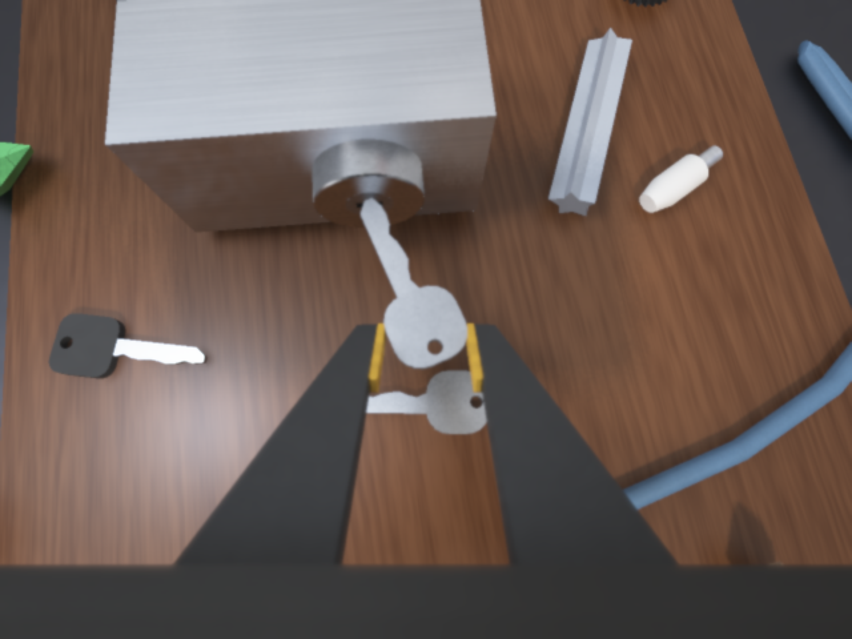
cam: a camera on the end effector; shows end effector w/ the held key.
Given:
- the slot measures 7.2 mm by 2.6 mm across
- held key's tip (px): [368, 201]
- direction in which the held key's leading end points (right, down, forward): [-0.40, -0.90, 0.18]
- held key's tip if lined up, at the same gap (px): [369, 206]
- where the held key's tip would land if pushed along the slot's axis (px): [368, 199]

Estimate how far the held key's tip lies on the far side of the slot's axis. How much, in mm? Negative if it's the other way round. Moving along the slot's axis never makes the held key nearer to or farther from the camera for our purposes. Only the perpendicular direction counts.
-3

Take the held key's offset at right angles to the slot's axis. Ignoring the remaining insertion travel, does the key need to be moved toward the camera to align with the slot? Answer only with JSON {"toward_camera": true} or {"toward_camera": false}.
{"toward_camera": false}

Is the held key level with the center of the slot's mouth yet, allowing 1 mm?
yes
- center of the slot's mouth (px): [369, 204]

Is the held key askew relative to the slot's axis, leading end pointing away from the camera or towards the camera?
towards
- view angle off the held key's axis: 65°
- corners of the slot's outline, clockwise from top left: [355, 203], [382, 201], [383, 205], [357, 207]

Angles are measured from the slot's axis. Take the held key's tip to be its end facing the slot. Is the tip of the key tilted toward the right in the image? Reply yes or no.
no
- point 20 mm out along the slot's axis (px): [374, 273]
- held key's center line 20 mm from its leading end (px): [398, 267]
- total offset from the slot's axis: 3 mm
